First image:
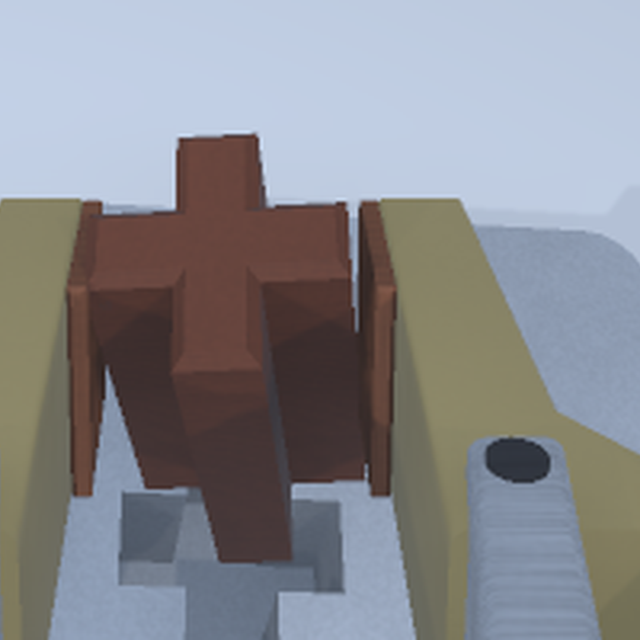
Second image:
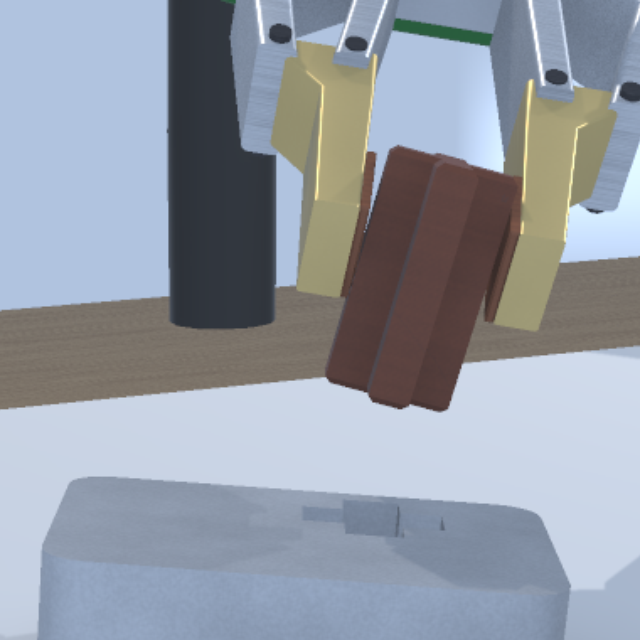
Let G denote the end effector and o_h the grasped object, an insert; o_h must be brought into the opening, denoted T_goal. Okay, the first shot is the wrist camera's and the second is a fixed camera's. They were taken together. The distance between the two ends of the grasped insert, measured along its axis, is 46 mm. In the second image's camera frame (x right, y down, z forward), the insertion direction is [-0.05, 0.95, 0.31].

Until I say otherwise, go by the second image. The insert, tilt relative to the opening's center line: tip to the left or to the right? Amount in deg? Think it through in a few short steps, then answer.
Tip at [384, 394]
30 mm back along its center line: [430, 243]
If it were straight, that would be at [399, 238]
The difference has a component of 31.4 px to the right
At about 5.35 px/mm, that's 31.4 / 5.35 = 5.9 mm
Its tail end leans asin(5.9 / 30) = 11° that way, so its tip points to the left
=> left, 11°
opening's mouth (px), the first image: [231, 542]
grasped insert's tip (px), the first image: [255, 455]
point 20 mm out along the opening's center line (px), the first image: [250, 473]
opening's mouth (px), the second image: [372, 518]
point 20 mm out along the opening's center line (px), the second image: [382, 418]
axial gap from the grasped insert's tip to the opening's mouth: 24.6 mm
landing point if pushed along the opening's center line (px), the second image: [372, 518]
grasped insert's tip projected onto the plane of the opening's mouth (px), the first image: [232, 540]
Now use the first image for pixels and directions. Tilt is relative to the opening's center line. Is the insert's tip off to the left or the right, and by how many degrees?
The right, 11°
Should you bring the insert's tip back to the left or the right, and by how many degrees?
The left, 11°
